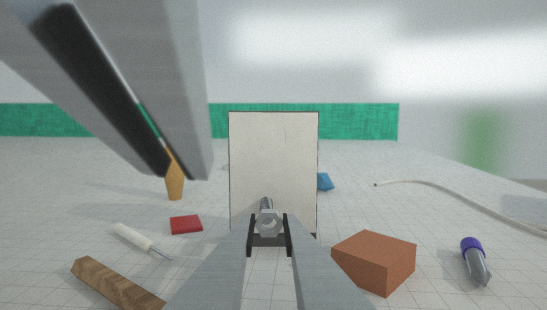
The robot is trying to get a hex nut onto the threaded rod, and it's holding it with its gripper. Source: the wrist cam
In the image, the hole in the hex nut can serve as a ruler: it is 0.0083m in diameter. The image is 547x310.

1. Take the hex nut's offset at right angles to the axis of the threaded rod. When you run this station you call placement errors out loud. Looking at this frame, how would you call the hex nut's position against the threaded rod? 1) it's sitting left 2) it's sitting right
2
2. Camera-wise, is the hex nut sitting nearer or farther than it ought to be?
nearer
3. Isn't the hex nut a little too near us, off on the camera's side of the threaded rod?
Yes
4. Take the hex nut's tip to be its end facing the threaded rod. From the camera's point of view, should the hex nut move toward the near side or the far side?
Toward the far side.
